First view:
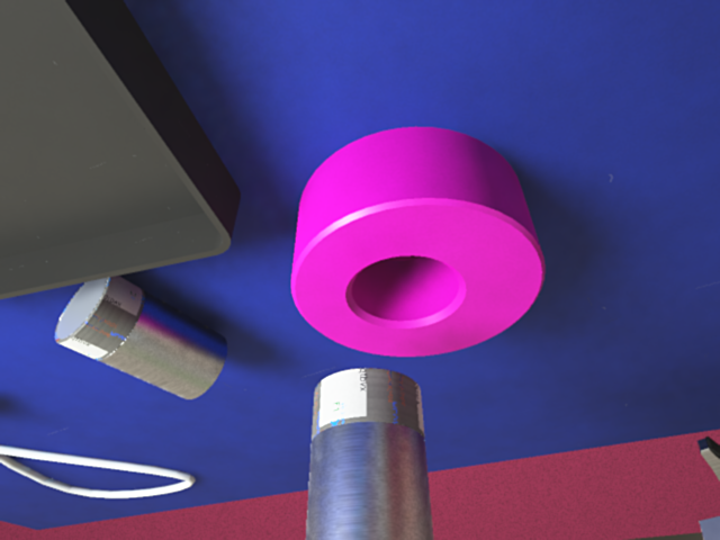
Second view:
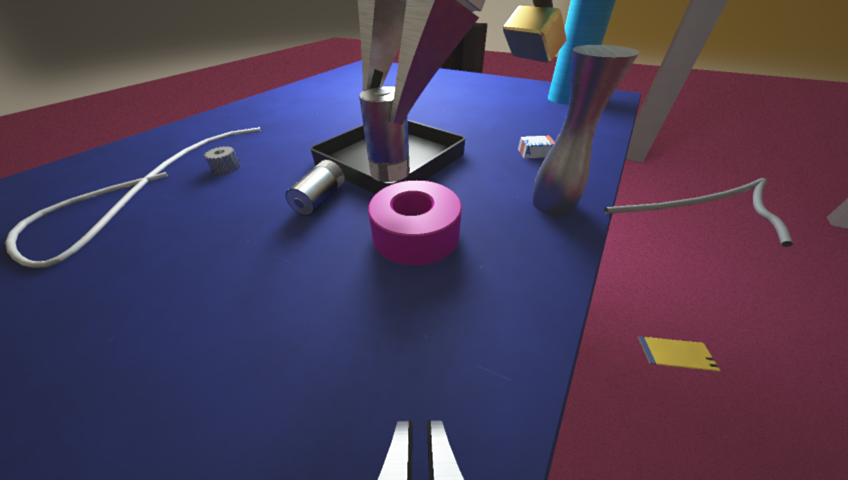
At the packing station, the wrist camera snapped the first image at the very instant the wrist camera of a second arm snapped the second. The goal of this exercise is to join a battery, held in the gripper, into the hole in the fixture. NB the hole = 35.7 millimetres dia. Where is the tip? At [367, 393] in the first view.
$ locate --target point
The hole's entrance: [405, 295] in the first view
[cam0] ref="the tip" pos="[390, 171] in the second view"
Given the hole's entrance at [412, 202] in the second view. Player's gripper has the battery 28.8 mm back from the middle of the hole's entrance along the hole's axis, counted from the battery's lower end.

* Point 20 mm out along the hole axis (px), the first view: [409, 347]
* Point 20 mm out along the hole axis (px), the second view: [411, 182]
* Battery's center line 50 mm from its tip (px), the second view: [384, 109]
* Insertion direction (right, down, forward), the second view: [0.03, 0.73, 0.68]
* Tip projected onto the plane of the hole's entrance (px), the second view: [392, 200]
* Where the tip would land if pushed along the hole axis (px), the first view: [366, 317]
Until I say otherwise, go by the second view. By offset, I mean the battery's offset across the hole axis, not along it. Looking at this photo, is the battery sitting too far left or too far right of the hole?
It's sitting too far left.
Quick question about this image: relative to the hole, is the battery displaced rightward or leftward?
It's displaced leftward.
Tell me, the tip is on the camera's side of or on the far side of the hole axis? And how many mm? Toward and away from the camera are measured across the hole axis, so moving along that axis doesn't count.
Far side, 4.9 mm
